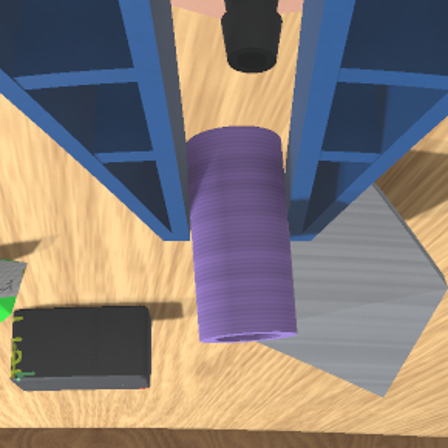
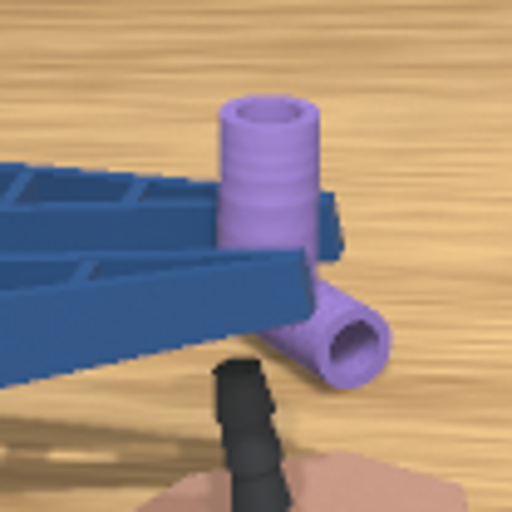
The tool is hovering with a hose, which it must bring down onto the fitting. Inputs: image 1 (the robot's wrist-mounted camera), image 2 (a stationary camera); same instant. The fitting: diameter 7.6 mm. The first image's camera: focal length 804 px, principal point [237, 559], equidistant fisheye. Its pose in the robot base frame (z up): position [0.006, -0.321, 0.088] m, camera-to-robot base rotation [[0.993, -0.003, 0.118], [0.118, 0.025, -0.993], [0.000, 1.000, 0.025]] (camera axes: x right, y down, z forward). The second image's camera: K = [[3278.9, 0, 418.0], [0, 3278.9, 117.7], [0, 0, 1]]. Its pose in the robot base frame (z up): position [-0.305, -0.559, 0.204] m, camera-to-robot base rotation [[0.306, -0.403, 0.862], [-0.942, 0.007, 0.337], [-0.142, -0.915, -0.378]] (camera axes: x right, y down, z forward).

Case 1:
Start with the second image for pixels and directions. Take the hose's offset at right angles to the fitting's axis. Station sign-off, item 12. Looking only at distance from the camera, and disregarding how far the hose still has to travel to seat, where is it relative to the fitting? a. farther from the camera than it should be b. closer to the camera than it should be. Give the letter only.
b
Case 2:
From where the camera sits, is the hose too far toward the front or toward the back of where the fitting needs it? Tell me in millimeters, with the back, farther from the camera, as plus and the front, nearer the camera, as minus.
-4.0 mm
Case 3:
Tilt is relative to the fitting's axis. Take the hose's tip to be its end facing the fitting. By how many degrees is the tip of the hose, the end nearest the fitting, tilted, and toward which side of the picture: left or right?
10° to the left
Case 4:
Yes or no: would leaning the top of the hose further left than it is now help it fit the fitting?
yes
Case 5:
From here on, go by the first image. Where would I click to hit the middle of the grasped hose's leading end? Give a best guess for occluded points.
[233, 141]
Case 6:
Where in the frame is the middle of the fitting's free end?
[252, 60]
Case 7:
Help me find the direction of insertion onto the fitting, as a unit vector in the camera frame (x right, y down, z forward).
[0.00, -1.00, -0.02]
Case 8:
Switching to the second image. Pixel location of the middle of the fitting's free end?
[236, 367]
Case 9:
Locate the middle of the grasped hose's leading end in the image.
[266, 310]
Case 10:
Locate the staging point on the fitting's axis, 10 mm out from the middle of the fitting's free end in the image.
[223, 293]
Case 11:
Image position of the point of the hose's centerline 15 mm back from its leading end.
[268, 193]
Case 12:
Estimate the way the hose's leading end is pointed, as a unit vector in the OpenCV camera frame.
[-0.03, 0.94, 0.34]
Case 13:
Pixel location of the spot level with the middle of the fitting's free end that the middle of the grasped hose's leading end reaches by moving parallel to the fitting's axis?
[278, 374]
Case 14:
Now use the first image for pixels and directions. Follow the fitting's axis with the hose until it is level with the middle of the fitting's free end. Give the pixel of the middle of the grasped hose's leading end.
[233, 84]
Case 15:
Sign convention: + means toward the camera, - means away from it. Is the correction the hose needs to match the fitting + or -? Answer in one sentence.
The correction is +.
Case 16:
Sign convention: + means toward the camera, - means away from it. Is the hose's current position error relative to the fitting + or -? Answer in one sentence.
The error is -.
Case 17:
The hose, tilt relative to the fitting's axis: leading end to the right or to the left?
Left
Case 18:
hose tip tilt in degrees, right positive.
-4
